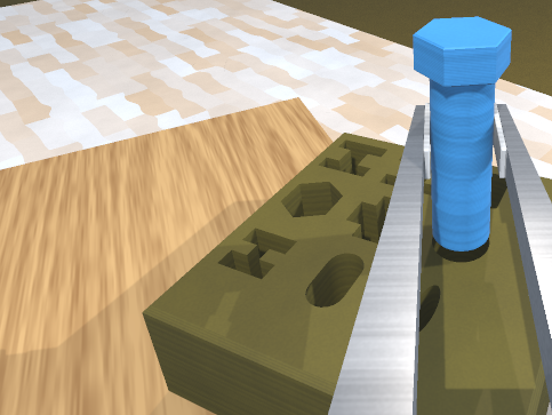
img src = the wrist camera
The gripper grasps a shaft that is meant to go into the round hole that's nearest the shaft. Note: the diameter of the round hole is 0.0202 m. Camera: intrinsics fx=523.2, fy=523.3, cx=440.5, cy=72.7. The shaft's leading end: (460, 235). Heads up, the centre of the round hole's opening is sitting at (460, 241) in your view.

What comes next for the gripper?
It's lined up and straight, so guide it straight in.
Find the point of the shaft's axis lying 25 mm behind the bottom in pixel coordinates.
(461, 175)
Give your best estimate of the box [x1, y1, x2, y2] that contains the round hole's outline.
[431, 221, 489, 262]
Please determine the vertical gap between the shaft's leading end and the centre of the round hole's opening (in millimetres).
2.8
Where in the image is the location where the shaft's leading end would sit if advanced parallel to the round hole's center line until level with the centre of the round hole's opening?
(460, 241)
